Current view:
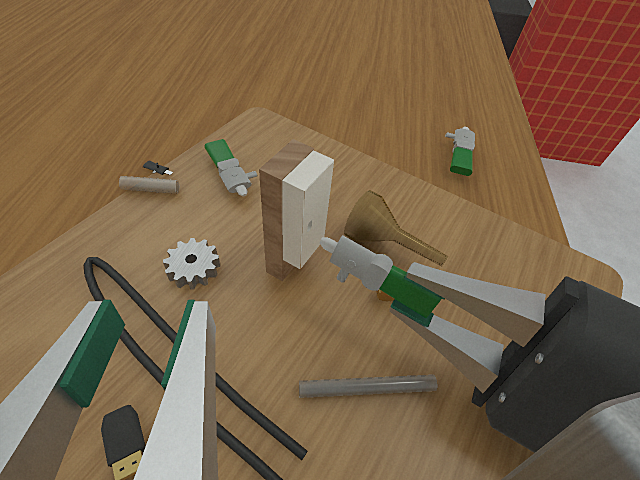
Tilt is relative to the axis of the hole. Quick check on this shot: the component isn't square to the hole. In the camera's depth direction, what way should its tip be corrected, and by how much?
Away from the camera, 8°

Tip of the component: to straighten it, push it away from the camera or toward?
Away

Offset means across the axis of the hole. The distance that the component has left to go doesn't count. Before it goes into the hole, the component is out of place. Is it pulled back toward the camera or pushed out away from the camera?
Pulled back

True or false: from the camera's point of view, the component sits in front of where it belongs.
True

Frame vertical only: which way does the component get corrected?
Toward the top

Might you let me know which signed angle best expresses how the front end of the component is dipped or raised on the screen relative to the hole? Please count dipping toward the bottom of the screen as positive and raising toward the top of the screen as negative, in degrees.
-2°

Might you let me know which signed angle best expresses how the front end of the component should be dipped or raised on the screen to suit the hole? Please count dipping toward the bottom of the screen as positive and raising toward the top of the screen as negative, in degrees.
+2°

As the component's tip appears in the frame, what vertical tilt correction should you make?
Tip tilted down
